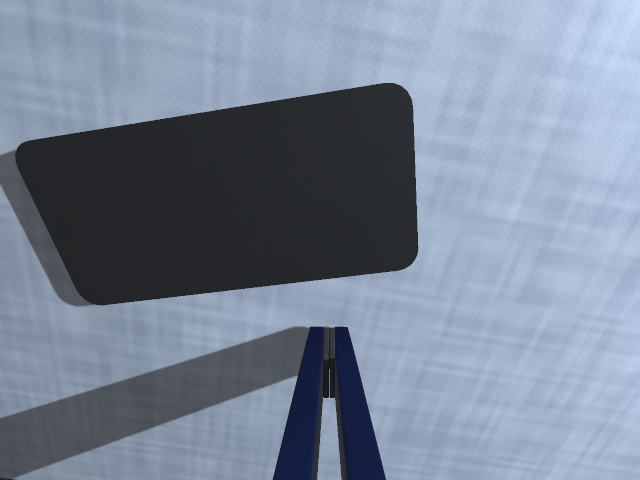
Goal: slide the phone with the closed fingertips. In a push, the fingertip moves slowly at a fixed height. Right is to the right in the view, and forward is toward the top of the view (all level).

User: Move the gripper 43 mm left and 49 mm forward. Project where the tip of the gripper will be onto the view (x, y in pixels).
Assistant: [221, 244]

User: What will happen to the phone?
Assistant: It slides, and turns clockwise by about 10° (seen from above).
